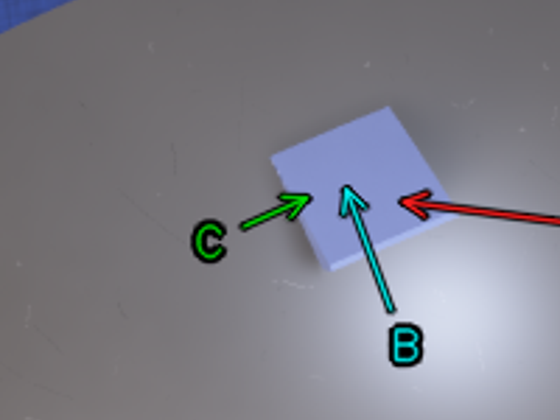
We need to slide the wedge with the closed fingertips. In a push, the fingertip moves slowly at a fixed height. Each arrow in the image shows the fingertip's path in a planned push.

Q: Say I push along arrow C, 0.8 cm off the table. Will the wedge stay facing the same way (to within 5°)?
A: No
